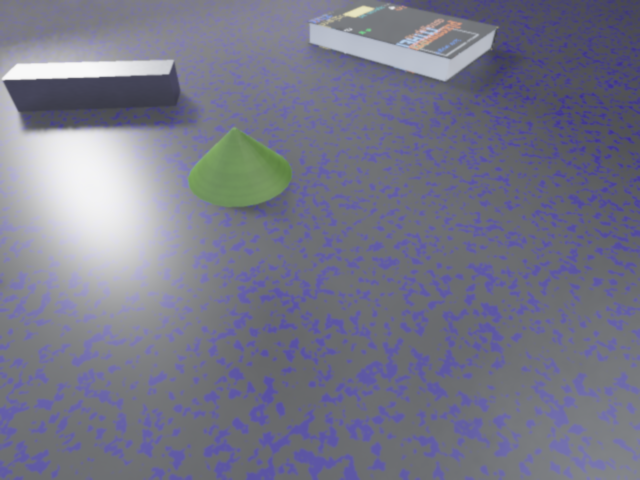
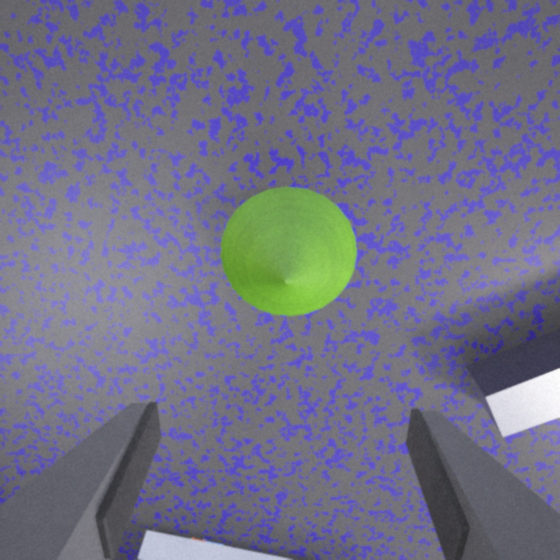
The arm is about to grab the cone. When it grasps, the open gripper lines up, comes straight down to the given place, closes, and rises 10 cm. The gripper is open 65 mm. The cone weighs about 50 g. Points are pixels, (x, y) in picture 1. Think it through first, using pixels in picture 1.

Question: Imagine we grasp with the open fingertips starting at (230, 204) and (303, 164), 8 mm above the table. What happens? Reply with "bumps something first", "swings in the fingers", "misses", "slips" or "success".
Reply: Way in: clear.
The fingers overlap it by 4 mm from their tips.
They meet a corner or a slope.
That's too steep for friction to hold.
Answer: slips
